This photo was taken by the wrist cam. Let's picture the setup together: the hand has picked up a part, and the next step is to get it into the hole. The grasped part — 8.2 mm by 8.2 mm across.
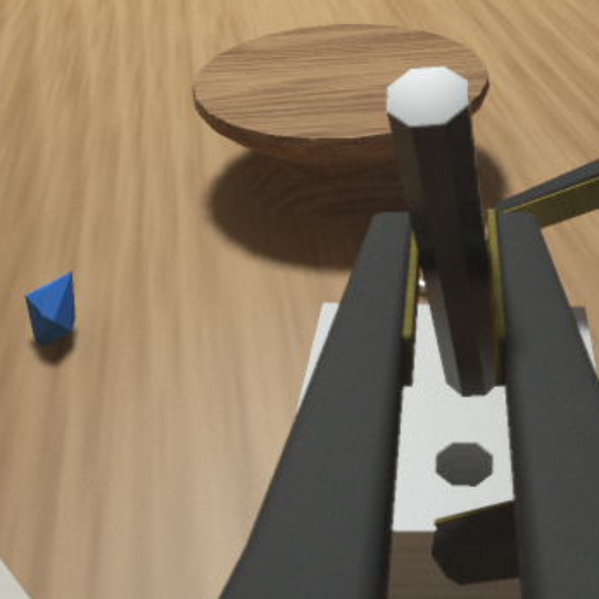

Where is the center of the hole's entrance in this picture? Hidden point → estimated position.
(464, 463)
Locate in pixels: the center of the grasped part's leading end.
(473, 371)
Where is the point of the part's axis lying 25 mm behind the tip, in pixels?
(457, 275)
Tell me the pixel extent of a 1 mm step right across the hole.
6.0
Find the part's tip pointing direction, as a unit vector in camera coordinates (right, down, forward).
[0.10, 0.64, 0.76]
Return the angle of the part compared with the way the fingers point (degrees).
65.8
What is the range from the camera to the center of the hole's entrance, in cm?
16.1 cm
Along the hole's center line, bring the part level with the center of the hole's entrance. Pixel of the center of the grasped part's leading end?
(472, 492)
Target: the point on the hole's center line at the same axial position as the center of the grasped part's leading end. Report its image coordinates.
(465, 344)
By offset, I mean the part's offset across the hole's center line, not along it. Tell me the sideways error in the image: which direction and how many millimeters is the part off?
Right, 1.3 mm
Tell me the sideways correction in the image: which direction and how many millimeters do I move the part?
Left, 1.3 mm
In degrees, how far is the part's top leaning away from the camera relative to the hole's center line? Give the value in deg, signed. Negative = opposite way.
-20.2
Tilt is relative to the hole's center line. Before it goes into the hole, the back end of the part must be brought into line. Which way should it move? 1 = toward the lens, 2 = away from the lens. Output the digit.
2
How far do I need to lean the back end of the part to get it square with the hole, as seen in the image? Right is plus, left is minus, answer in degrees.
5.1°
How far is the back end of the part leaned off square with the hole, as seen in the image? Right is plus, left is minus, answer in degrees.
-5.1°
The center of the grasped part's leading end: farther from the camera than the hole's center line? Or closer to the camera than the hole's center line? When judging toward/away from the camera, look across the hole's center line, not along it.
Closer
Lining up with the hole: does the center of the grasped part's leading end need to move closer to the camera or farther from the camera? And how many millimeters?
6.1 mm farther
